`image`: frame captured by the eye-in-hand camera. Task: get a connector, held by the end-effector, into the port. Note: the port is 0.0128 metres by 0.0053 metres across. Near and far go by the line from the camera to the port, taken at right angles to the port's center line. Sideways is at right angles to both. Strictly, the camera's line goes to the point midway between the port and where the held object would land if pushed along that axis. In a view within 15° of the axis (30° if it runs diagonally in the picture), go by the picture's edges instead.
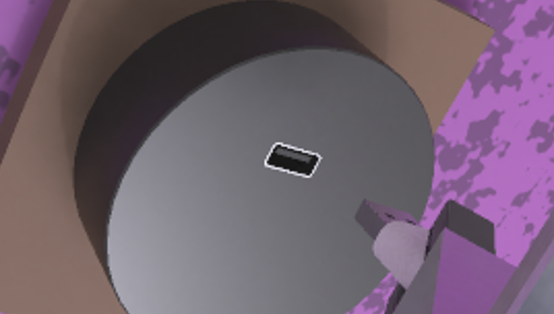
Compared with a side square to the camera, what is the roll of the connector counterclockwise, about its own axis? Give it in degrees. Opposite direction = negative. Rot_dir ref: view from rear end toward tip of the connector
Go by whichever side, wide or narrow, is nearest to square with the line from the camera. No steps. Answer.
+23
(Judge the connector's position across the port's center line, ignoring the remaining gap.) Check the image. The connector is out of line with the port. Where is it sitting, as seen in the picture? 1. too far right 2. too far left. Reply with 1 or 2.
1
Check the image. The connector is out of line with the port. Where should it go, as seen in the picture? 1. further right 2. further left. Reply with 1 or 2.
2
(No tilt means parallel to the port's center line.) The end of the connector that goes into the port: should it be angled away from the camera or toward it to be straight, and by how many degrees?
Toward the camera, 8°
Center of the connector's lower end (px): x=381, y=215
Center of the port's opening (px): x=293, y=160
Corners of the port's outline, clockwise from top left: x=275, y=143, x=320, y=156, x=309, y=176, x=265, y=164
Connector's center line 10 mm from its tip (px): x=404, y=239
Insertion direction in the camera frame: [-0.57, -0.47, 0.67]
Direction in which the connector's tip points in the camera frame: [-0.52, -0.39, 0.76]
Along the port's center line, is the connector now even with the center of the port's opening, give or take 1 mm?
No
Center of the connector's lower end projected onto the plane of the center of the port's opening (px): x=314, y=143
